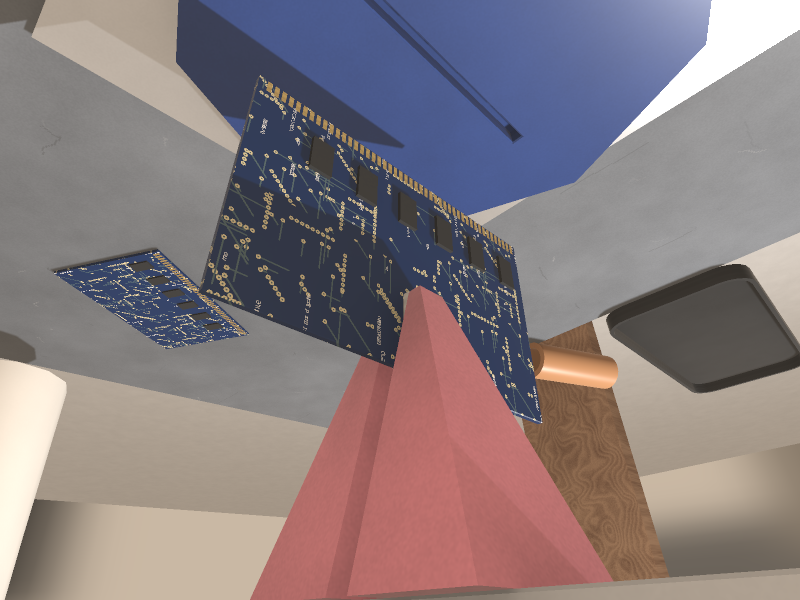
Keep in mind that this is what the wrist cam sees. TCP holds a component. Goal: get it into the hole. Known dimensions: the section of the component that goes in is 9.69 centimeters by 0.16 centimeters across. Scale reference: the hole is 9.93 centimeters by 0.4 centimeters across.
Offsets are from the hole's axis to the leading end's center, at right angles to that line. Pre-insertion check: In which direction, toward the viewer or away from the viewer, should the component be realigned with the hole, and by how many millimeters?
Toward the viewer, 12.2 mm

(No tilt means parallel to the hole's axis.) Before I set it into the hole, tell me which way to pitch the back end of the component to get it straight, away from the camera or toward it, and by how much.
Away from the camera by 3°

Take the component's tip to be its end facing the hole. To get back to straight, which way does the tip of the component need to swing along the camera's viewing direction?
Toward the camera

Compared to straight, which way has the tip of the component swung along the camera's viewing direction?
Away from the camera

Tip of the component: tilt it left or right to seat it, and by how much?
Left by 3°

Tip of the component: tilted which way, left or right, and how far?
3° to the right

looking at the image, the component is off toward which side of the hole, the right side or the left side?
the left side

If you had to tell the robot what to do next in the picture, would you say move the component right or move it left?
I'd say move it right.

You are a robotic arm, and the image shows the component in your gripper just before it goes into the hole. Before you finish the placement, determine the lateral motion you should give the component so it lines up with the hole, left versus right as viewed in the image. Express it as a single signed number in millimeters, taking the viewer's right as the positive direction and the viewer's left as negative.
+10.8 mm

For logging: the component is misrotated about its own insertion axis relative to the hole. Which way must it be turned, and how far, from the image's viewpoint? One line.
clockwise 4 degrees

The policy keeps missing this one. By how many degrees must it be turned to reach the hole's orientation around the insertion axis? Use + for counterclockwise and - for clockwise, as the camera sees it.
-4°
